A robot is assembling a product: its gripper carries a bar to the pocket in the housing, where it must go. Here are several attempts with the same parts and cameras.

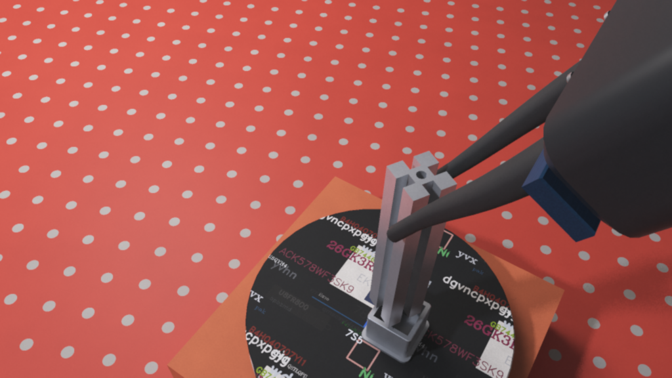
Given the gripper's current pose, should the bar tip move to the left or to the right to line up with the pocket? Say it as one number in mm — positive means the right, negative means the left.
3.3
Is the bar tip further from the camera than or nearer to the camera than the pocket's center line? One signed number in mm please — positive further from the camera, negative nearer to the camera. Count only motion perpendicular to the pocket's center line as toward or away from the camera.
1.2
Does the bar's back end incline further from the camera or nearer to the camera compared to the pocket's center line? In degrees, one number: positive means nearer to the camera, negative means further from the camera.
0
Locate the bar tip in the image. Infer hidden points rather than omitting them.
(394, 304)
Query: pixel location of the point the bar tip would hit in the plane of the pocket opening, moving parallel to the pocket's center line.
(394, 307)

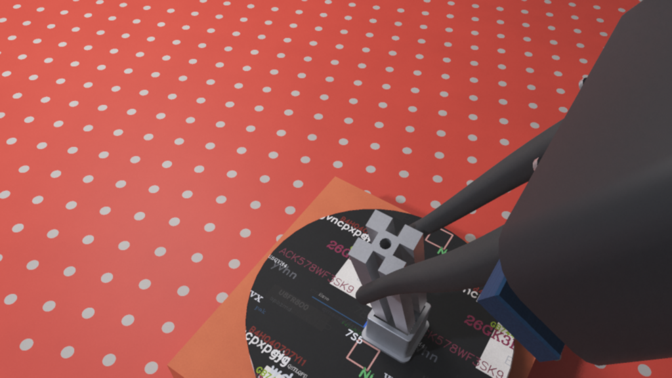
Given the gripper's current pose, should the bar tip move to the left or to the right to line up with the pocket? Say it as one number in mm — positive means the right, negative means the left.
-0.3
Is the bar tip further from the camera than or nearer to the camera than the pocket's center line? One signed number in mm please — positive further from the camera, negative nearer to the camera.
-0.1
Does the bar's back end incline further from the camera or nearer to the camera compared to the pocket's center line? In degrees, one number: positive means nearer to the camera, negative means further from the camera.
18
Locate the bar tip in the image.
(400, 308)
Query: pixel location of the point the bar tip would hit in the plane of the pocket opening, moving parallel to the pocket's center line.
(400, 311)

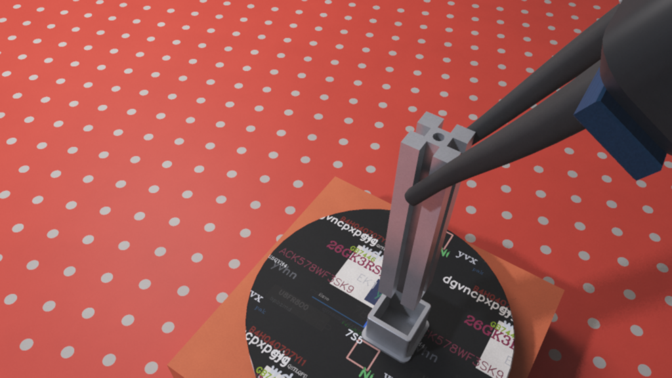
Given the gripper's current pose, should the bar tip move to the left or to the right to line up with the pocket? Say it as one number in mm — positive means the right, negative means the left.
0.0
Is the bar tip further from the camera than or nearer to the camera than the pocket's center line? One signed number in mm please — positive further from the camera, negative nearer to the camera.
0.0
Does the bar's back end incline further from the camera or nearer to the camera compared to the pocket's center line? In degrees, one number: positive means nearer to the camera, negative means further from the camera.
0
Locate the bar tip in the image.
(405, 286)
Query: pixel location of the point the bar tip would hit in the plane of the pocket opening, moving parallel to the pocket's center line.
(399, 310)

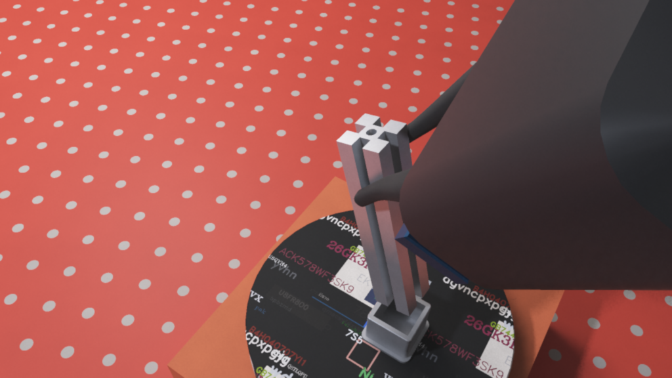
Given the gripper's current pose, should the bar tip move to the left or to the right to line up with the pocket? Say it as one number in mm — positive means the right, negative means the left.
0.3
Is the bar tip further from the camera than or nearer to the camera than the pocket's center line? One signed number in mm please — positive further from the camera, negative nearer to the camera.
0.1
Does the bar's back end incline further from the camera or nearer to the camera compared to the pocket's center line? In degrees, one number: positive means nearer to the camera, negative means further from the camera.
-5
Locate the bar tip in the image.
(402, 294)
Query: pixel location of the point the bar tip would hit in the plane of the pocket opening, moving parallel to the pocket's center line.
(399, 310)

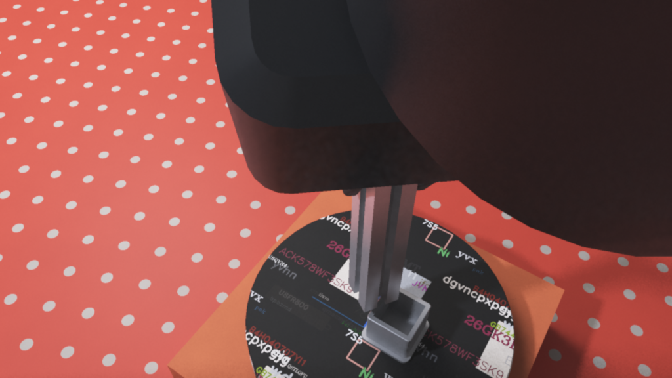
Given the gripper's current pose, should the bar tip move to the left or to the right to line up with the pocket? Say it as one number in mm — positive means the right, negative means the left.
15.9
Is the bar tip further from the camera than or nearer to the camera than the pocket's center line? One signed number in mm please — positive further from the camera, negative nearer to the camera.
6.1
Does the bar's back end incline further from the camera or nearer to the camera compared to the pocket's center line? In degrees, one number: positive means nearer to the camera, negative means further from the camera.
-2
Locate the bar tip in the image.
(372, 291)
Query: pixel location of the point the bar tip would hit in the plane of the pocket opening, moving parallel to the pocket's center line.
(372, 295)

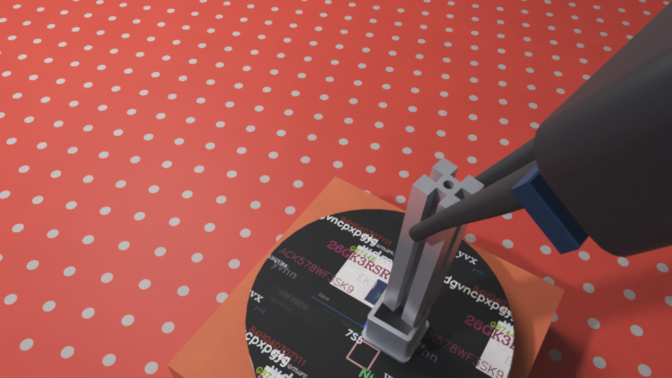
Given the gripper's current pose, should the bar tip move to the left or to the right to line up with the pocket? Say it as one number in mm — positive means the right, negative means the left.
-3.8
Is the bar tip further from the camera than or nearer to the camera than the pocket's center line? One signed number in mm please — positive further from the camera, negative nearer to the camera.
4.8
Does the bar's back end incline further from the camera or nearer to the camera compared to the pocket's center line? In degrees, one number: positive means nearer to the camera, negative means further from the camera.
3
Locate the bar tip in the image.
(409, 302)
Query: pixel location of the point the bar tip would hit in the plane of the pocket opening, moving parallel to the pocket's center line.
(408, 305)
